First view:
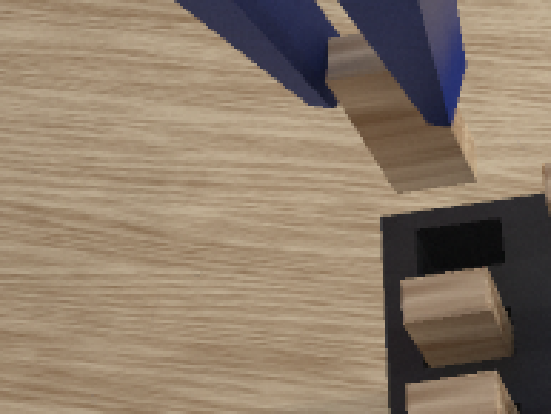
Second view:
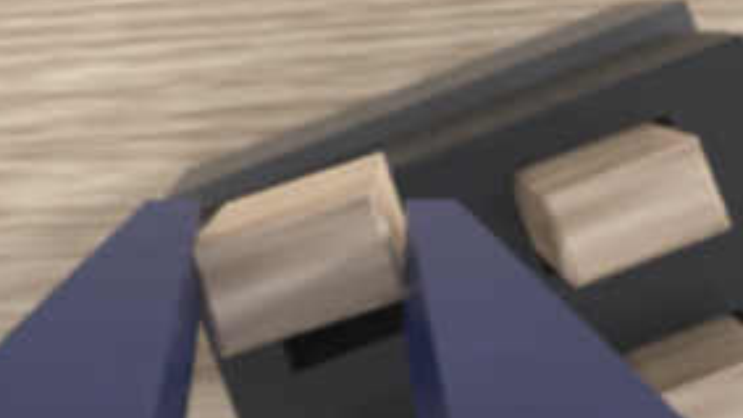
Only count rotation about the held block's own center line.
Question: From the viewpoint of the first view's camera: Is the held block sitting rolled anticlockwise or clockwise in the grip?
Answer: anticlockwise
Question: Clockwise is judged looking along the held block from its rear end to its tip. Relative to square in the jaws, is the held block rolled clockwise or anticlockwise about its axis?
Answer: anticlockwise
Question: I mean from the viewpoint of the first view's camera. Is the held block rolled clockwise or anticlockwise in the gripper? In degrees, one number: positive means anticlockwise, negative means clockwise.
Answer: 19
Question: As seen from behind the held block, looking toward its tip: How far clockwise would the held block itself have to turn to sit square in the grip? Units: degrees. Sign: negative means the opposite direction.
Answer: 19
